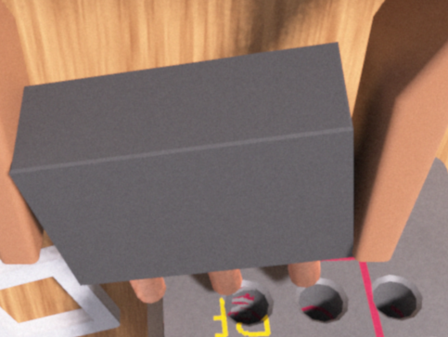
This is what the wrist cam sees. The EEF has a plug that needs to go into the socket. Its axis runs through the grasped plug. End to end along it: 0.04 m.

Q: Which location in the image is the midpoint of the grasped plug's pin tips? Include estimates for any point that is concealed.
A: (226, 281)
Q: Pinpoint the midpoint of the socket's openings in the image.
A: (321, 300)
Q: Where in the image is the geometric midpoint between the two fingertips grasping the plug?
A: (196, 215)
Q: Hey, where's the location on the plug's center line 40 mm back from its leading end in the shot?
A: (175, 106)
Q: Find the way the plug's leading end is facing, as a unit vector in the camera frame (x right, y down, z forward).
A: [0.17, 0.53, 0.83]
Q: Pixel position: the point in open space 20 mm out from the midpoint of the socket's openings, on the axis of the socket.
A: (344, 222)
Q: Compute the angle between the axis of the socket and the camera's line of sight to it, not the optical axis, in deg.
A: 34.0°
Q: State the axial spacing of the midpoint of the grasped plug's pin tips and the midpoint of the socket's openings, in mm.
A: 4 mm
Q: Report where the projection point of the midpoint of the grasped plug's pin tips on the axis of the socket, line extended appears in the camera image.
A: (325, 286)
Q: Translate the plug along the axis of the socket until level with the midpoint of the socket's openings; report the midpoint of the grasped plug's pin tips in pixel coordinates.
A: (225, 295)
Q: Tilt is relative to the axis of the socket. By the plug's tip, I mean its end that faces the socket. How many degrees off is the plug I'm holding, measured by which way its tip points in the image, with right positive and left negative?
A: 10.2°
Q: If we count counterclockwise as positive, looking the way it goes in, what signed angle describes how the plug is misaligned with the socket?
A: -2.7°
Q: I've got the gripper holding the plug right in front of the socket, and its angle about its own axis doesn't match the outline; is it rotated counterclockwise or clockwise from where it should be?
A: It's rotated 2.7° clockwise from where it should be.
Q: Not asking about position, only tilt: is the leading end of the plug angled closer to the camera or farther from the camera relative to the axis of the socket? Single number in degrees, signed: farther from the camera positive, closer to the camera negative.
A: 6.9
